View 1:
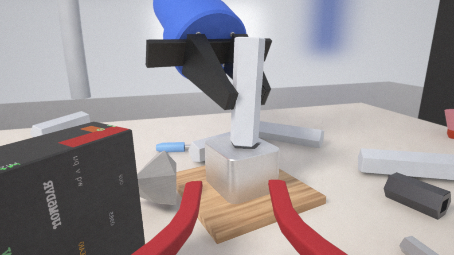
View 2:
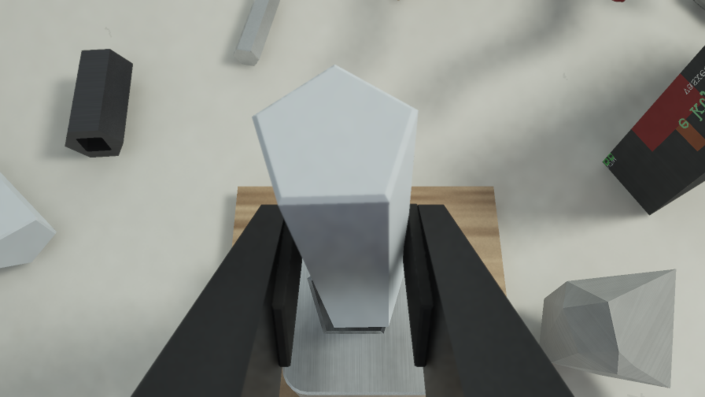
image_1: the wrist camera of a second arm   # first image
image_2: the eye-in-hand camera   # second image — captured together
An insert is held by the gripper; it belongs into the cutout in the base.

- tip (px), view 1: (243, 142)

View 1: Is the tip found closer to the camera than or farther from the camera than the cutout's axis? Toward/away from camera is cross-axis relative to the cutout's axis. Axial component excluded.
closer

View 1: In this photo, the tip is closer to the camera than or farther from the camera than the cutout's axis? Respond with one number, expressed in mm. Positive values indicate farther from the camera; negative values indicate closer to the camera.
-1

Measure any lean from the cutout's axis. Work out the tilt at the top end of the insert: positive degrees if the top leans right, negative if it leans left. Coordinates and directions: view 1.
+3°

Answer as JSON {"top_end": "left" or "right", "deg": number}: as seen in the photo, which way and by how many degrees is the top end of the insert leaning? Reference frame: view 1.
{"top_end": "right", "deg": 3}
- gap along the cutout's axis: 1 mm
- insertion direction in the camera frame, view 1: [0.01, 0.96, 0.29]
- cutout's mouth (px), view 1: (245, 143)
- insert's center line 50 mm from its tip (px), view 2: (349, 224)
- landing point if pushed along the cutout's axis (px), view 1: (243, 144)
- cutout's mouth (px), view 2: (353, 293)
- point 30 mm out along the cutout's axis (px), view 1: (245, 108)
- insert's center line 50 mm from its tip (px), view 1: (247, 82)
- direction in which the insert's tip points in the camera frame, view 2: [0.06, 0.41, 0.91]
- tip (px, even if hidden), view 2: (361, 291)
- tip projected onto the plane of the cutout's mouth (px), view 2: (360, 292)
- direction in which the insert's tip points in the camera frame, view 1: [-0.04, 0.96, 0.26]

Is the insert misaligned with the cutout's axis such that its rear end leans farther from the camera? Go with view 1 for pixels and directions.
yes
